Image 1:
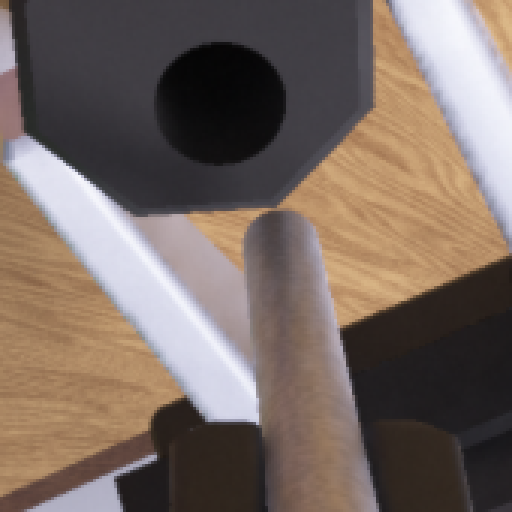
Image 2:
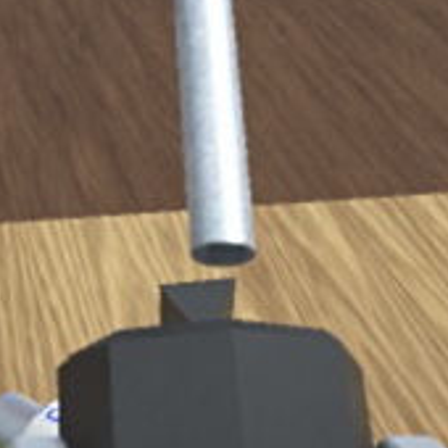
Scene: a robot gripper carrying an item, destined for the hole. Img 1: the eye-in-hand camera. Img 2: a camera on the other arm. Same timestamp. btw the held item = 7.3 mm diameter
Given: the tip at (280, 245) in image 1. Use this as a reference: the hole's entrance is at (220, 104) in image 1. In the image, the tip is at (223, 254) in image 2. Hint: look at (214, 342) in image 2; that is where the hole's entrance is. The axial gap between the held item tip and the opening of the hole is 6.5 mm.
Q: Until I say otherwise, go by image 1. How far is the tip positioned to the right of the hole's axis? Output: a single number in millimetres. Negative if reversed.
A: 4.1
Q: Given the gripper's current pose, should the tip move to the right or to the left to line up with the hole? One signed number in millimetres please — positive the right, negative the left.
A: -4.1
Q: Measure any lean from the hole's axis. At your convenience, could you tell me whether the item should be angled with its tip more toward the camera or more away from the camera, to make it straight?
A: Toward
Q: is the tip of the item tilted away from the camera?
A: yes
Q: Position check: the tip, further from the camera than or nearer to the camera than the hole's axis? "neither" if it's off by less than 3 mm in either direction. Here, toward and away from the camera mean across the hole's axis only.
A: further
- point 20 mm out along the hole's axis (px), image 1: (228, 194)
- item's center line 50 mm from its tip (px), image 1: (321, 503)
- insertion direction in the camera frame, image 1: [-0.01, -0.41, 0.91]
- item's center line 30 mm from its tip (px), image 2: (204, 28)
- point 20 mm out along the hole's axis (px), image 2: (198, 178)
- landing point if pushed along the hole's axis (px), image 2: (229, 313)
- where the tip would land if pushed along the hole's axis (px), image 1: (276, 215)
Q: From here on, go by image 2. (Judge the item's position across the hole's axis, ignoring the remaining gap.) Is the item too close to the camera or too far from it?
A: Too close
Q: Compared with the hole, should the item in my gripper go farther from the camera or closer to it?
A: It should go farther from the camera.
